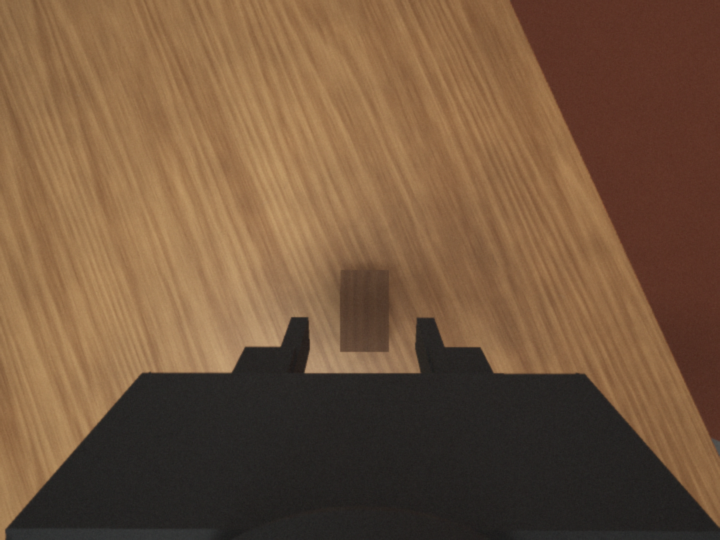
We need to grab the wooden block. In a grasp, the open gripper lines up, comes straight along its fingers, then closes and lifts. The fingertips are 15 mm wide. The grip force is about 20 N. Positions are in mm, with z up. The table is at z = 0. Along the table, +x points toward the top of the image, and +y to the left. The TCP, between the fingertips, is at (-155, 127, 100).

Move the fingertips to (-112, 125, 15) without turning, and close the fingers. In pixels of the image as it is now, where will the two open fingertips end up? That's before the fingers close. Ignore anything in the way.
(331, 253) and (400, 253)

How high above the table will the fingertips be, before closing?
15 mm

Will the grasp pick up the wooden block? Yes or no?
Yes

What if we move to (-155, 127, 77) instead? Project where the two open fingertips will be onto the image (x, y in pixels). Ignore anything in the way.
(317, 327) and (410, 327)

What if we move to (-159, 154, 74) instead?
(260, 336) and (352, 336)

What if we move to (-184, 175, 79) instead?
(211, 391) and (306, 391)

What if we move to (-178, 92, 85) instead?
(392, 381) and (490, 381)

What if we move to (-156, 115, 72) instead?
(342, 329) and (433, 329)

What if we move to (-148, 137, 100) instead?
(286, 315) and (392, 315)

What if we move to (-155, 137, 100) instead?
(287, 333) and (393, 333)

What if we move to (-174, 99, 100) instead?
(378, 378) and (485, 378)
